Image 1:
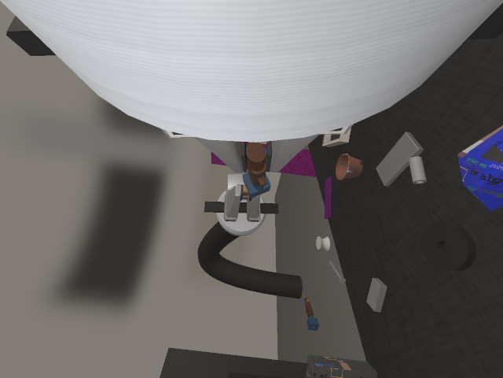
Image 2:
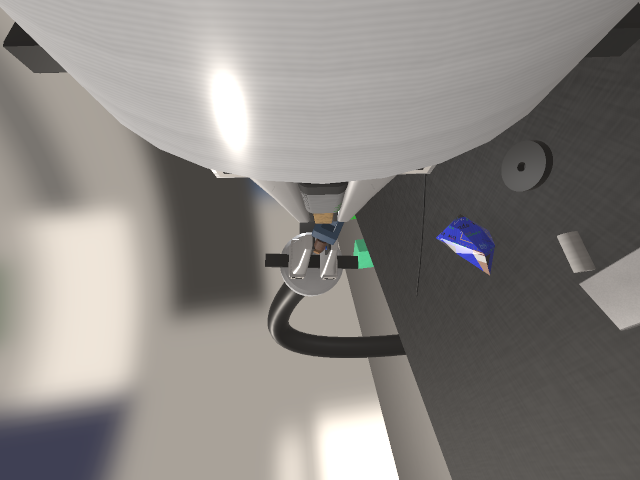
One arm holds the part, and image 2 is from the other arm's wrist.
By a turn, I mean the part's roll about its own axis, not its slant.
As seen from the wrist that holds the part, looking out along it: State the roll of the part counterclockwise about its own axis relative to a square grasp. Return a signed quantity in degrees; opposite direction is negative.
23

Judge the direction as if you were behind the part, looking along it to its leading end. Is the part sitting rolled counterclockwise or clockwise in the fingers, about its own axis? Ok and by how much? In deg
Counterclockwise, 23°

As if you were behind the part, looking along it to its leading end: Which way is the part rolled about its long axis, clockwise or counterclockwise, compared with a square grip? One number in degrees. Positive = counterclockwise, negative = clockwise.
23

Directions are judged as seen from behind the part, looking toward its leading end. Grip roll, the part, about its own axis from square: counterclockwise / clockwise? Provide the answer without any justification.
Counterclockwise

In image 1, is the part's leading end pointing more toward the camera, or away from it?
Away
